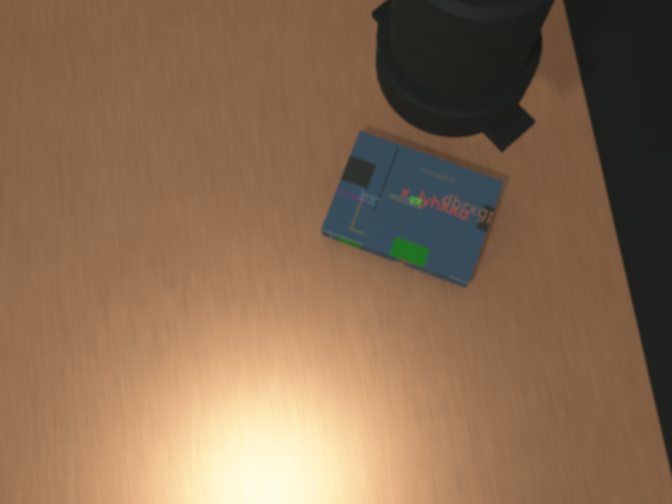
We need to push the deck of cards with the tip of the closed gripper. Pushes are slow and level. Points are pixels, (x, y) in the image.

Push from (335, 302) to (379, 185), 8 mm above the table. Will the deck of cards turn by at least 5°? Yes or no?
Yes

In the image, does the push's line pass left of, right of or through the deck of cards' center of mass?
Left of it

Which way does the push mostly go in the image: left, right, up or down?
up
